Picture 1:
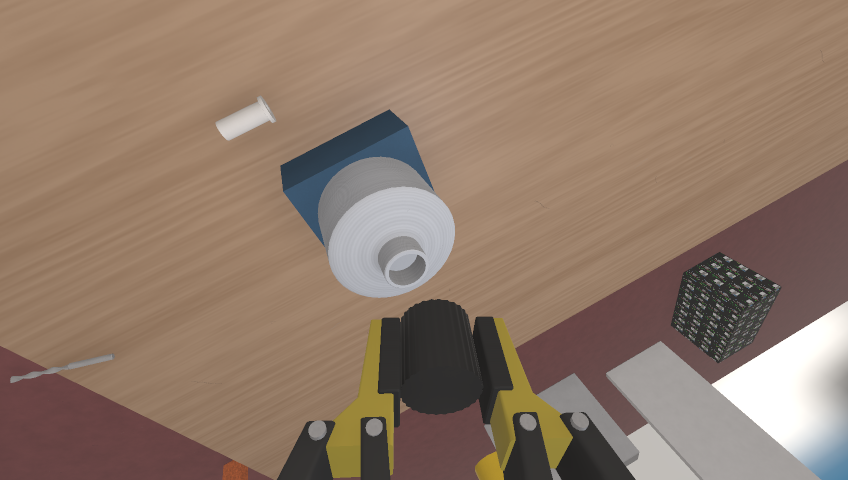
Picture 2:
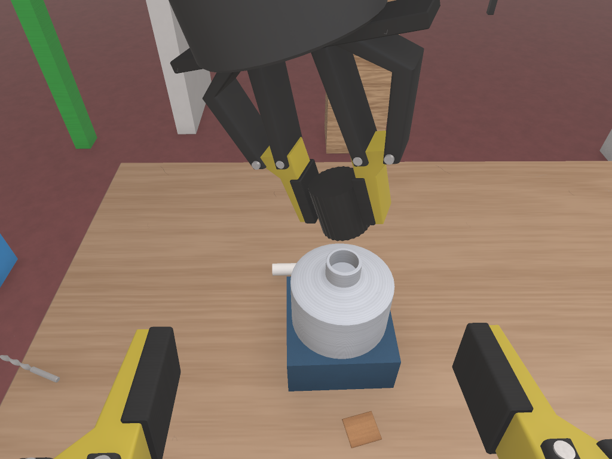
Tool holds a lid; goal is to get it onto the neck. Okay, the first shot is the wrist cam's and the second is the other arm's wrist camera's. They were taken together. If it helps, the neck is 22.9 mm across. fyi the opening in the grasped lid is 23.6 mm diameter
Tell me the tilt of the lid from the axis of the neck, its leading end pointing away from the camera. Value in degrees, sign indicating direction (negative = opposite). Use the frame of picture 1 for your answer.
6
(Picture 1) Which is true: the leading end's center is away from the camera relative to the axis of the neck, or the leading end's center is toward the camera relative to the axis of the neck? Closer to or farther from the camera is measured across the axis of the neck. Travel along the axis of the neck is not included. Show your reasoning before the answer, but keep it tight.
Picture 1: leading end at (434, 324), neck at (407, 270)
Picture 2: leading end at (346, 224), neck at (344, 261)
Let g be the gap along the axis, d the offset away from picture 1's camera, and s the offset to the right in picture 1
s ≈ -0.8 mm
In picture 1 it looks 24.7 mm out along the axis: 0.68 g + 0.74 d = 24.7
In picture 2 it looks 21.1 mm out along the axis: 0.66 g - 0.74 d + 0.11 s = 21.1
Solving: g = 34.2 mm, d = 1.9 mm
Answer: Away
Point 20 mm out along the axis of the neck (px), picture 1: (422, 297)
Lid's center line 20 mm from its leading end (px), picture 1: (438, 366)
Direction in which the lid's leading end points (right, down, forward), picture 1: [-0.06, -0.57, 0.82]
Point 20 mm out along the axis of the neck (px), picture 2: (346, 238)
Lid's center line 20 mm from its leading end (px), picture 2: (338, 196)
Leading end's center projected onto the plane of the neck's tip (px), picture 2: (343, 263)
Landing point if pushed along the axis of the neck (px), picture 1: (407, 273)
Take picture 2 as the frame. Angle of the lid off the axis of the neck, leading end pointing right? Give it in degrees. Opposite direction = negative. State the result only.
17
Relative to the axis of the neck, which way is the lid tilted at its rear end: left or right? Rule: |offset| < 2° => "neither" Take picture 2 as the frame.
Left
